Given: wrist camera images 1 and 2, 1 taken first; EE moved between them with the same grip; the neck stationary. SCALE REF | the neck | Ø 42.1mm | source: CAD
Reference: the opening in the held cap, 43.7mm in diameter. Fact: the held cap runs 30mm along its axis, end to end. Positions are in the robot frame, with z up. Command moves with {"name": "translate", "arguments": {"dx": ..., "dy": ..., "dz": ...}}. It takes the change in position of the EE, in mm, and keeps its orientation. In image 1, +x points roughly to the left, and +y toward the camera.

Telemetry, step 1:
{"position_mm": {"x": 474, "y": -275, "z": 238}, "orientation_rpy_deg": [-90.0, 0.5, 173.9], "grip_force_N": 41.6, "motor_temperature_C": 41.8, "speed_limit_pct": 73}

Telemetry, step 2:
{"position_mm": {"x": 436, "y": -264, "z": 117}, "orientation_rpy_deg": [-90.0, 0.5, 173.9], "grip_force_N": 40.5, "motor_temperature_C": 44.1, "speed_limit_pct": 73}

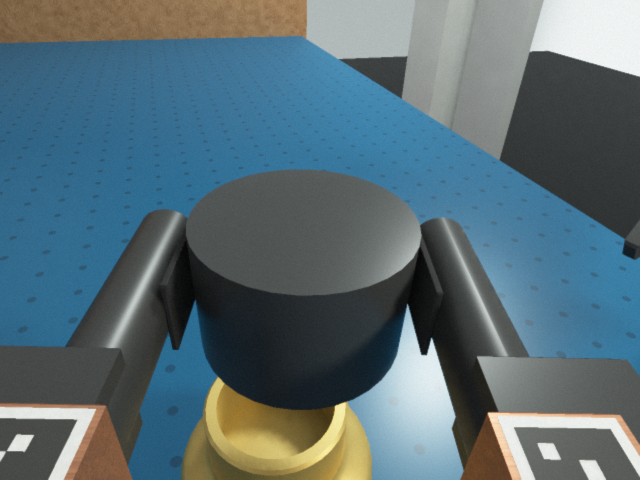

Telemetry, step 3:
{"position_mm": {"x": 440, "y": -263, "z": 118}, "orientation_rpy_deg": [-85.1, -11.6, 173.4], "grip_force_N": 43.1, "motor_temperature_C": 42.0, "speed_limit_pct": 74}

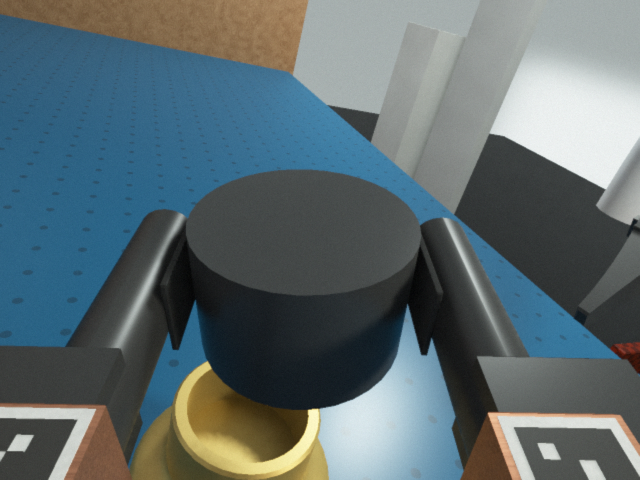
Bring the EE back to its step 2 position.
{"name": "translate", "arguments": {"dx": -4, "dy": -1, "dz": -1}}
